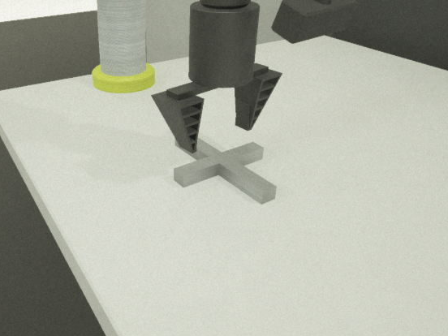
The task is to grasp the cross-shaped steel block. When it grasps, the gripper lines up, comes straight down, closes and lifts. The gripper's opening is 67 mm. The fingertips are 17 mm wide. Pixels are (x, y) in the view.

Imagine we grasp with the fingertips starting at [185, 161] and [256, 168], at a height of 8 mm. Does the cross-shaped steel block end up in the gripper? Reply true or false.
true
